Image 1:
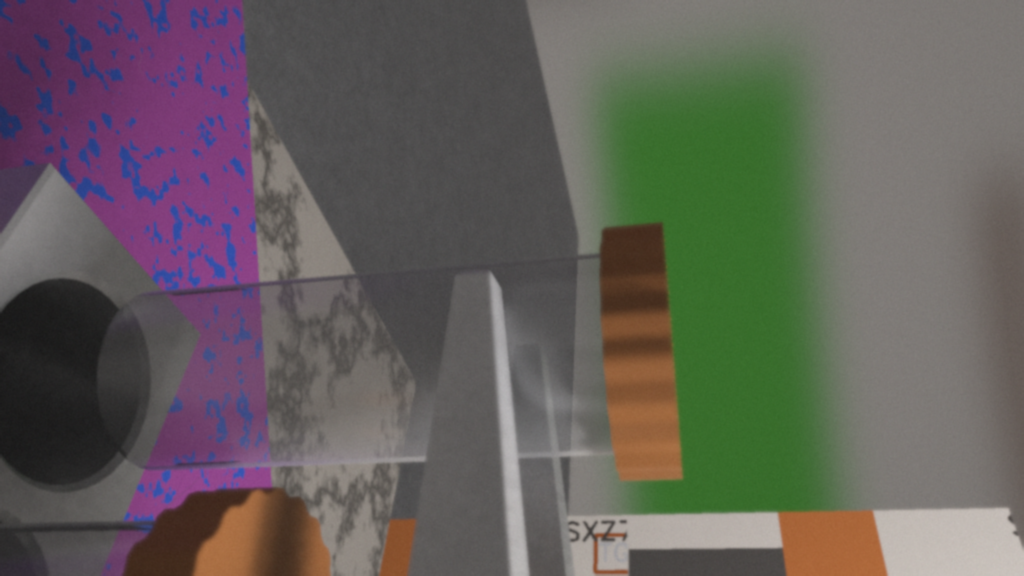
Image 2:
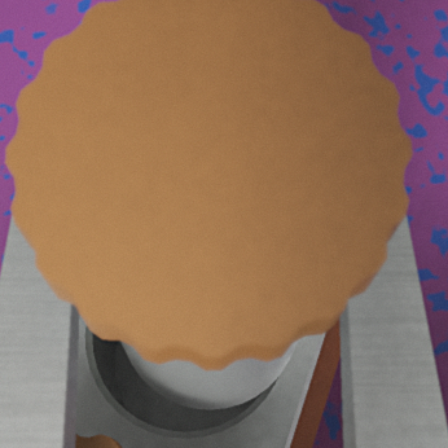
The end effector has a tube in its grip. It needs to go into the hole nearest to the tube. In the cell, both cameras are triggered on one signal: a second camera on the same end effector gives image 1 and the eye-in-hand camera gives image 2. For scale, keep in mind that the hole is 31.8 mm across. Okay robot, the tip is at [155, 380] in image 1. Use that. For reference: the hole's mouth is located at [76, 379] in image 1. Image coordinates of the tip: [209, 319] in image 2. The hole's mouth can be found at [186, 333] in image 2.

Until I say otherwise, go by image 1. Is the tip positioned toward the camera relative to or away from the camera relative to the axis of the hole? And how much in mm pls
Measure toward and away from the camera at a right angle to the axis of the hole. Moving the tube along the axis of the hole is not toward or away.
away, 4 mm
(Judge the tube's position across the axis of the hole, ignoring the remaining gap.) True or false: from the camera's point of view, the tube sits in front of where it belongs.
False
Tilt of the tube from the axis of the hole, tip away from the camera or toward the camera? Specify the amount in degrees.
toward, 1 deg
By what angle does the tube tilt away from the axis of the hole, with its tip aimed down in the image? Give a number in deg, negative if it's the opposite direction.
0
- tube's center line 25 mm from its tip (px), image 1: [303, 371]
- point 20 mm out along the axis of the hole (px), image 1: [190, 372]
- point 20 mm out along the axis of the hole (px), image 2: [180, 311]
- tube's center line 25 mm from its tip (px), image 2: [209, 286]
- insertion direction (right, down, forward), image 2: [0.01, 0.34, 0.94]
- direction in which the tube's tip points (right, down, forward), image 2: [-0.01, 0.35, 0.94]
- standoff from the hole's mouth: 11 mm
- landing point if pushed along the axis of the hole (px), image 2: [211, 331]
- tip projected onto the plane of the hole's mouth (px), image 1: [96, 383]
